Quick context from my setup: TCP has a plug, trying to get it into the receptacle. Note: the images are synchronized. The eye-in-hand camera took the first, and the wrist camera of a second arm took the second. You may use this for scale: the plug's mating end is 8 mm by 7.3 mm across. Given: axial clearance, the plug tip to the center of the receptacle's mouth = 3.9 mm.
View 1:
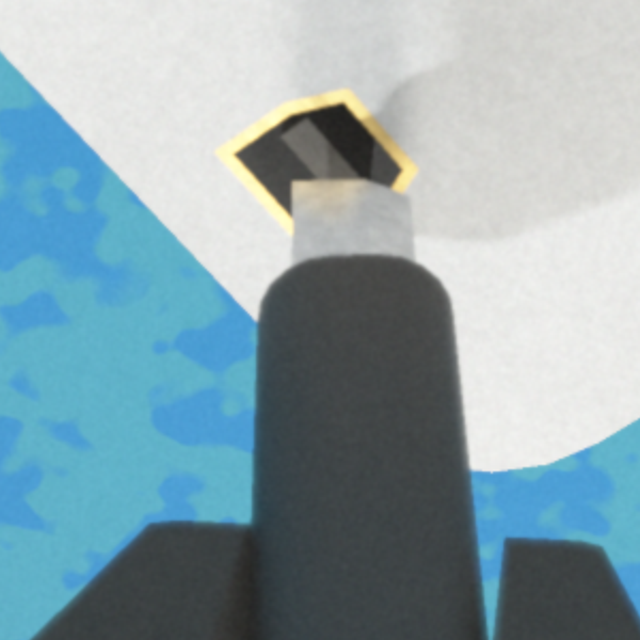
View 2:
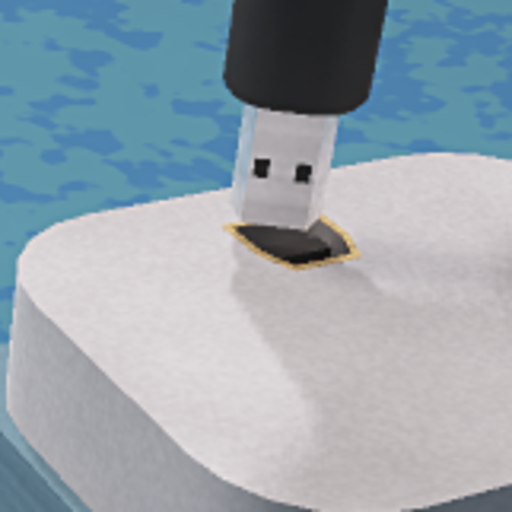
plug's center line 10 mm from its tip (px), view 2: (292, 105)
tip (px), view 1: (352, 233)
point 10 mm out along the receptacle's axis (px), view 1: (313, 248)
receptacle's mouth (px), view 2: (297, 239)

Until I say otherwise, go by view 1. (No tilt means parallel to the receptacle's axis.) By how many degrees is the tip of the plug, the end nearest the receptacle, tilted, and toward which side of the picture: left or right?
4.3° to the left

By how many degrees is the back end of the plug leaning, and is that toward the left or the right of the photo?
4.3°, toward the right.
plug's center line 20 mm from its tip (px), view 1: (359, 418)
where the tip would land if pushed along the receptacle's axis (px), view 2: (268, 245)

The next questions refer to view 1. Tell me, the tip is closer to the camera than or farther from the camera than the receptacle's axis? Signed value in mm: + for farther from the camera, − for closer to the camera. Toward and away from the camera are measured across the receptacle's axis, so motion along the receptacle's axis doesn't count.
2

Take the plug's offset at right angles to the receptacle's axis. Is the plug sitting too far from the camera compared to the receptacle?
Yes
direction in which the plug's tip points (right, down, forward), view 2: [-0.03, 0.77, 0.64]
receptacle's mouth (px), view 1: (324, 168)

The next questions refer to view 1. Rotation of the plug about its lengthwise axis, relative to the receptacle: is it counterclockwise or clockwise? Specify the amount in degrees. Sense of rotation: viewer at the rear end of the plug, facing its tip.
37.7° clockwise

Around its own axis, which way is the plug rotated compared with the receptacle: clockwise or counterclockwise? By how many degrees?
37.7° clockwise
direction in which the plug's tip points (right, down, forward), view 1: [-0.08, -0.51, 0.86]
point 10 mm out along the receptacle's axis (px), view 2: (316, 137)
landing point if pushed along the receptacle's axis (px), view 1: (355, 203)
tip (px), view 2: (275, 207)

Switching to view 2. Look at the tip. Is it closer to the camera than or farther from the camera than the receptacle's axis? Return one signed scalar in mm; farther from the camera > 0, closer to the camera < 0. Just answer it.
-2
